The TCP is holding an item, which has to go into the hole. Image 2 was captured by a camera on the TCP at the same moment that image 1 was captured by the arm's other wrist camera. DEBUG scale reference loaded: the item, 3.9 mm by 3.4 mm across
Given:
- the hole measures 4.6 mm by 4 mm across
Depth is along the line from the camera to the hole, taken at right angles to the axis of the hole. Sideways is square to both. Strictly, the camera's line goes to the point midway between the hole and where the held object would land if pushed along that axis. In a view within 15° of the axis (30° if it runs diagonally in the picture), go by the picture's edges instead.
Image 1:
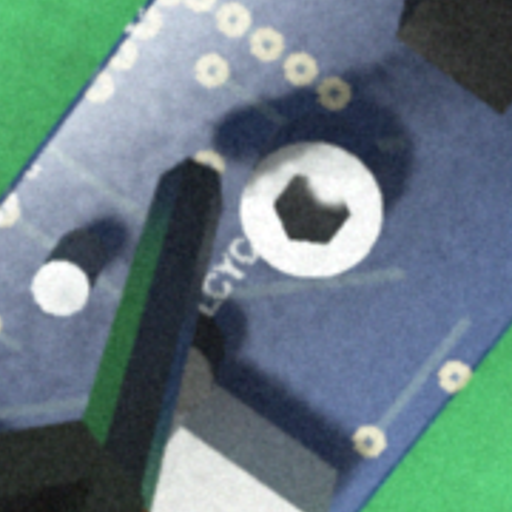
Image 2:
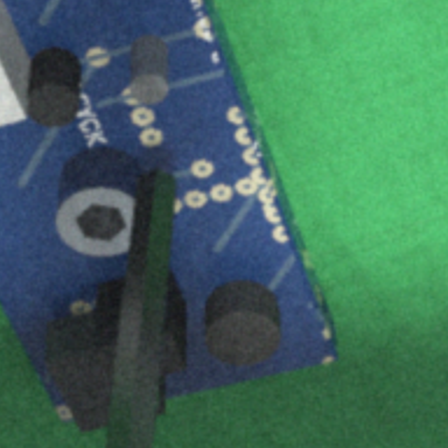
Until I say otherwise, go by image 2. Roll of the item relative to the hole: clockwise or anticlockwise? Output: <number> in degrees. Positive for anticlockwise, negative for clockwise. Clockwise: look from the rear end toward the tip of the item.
-18
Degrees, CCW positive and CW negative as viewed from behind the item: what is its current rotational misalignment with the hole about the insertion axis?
-18°
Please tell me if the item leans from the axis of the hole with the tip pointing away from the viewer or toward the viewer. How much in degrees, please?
toward, 1°
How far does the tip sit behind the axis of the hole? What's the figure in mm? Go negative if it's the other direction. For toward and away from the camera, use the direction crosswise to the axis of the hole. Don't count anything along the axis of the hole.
-4.8
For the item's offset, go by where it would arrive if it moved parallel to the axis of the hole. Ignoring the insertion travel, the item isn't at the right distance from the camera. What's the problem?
It's too close to the camera.
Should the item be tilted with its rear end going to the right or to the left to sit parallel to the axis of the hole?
right
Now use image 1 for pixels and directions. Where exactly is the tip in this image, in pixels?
(192, 187)
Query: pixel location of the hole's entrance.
(311, 210)
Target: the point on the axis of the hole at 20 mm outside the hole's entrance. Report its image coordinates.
(269, 347)
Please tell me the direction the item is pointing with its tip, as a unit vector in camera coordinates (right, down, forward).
[-0.02, -0.24, 0.97]
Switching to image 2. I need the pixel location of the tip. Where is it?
(157, 183)
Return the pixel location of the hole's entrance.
(101, 222)
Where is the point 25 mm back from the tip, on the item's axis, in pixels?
(134, 400)
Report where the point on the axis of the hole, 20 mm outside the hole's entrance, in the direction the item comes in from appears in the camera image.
(93, 389)
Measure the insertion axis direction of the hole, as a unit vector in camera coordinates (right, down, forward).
[-0.02, -0.63, 0.78]
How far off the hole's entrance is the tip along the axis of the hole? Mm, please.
0.3 mm
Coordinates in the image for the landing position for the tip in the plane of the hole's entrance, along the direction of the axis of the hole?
(157, 181)
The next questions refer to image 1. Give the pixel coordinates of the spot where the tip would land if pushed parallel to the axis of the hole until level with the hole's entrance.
(192, 186)
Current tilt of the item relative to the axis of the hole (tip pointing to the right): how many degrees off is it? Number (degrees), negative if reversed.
-4
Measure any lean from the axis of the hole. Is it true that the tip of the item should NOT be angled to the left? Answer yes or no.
yes
